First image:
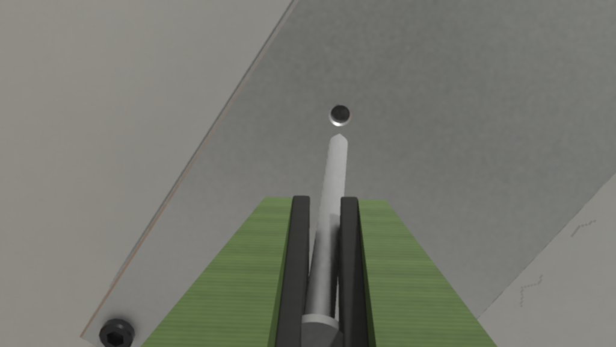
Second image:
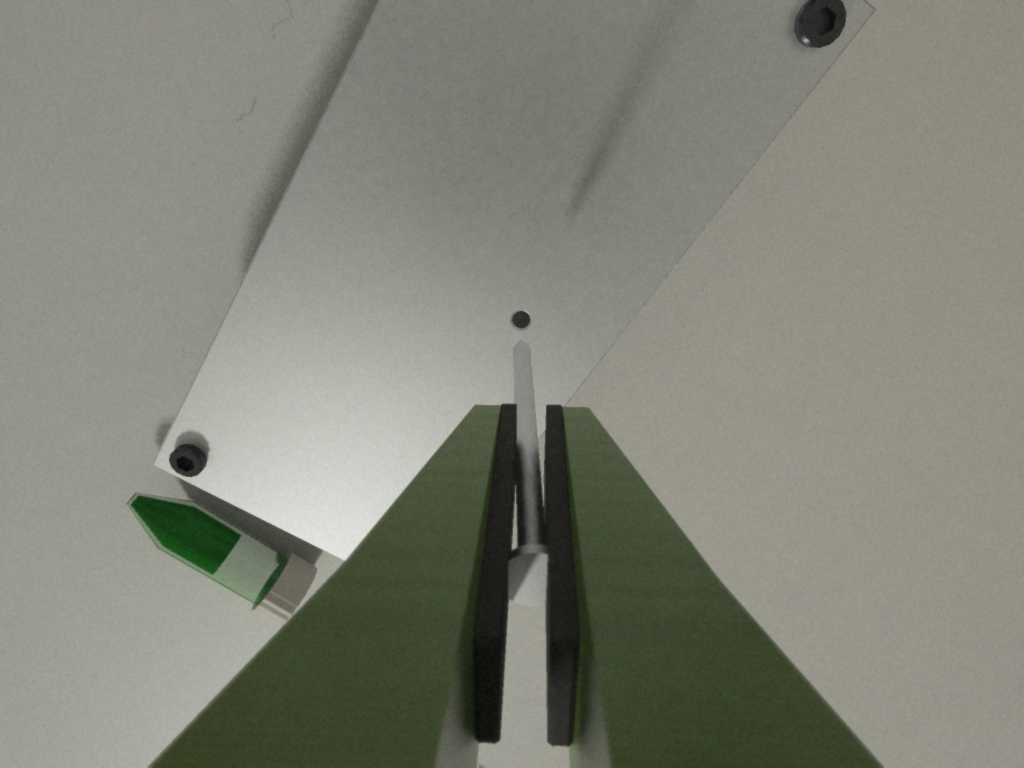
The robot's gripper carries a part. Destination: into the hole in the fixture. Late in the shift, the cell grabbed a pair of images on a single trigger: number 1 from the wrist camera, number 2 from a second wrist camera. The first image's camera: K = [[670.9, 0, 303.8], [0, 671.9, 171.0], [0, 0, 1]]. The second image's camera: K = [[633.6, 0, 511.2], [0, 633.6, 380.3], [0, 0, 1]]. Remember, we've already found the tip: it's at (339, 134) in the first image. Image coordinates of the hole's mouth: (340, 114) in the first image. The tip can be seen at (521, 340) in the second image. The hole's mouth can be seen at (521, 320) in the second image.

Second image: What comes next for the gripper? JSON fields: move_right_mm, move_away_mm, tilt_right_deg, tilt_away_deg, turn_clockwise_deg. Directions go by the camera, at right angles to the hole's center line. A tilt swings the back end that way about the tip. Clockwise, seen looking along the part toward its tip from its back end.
{"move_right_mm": 0.0, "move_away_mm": 0.0, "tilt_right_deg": -2, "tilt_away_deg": -1, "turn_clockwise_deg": 0}
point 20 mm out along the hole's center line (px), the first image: (338, 164)
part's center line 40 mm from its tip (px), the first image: (322, 282)
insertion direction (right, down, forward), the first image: [0.06, -0.39, 0.92]
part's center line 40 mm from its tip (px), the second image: (529, 503)
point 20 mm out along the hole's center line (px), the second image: (520, 369)
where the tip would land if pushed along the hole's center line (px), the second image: (521, 320)
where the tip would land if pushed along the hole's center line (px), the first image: (339, 114)
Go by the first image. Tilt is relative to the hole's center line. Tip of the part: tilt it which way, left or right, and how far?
2° to the left
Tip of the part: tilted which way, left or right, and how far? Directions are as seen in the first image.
2° to the right
